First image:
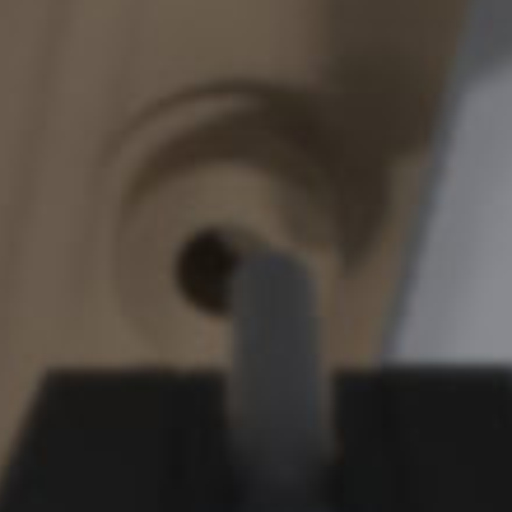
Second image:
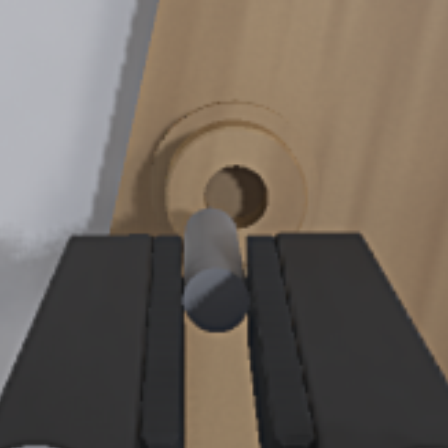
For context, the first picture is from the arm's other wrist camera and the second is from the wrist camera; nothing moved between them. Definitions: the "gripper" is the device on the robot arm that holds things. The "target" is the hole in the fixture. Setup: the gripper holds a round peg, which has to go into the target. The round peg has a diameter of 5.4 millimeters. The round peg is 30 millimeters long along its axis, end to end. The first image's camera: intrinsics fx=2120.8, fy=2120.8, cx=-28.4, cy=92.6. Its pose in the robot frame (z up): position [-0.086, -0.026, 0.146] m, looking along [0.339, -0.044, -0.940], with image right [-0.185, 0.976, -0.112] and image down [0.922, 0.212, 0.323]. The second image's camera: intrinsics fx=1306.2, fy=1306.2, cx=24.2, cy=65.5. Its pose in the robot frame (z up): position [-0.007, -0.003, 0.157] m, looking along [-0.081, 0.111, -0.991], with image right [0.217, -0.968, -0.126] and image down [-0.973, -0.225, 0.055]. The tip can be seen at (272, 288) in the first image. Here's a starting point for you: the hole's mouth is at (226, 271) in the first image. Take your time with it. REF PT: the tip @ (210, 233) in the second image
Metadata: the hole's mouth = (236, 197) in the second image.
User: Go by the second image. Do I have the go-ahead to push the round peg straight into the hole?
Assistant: No. Move the round peg 2.9 mm right and 2.6 mm up in the image. Then push it straight in.
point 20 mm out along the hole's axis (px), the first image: (226, 405)
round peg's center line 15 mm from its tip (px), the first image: (277, 394)
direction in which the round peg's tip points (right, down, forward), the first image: [0.11, -0.32, 0.94]
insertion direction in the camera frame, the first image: [0.11, -0.32, 0.94]
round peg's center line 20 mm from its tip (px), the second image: (214, 273)
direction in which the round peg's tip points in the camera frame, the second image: [0.13, -0.05, 0.99]
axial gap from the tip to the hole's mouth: 8.5 mm
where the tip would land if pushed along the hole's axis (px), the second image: (209, 219)
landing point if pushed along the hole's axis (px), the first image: (269, 237)

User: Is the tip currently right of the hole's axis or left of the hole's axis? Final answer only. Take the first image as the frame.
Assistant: right

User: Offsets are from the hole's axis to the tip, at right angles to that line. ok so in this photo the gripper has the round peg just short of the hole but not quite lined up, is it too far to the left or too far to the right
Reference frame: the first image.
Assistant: too far to the right
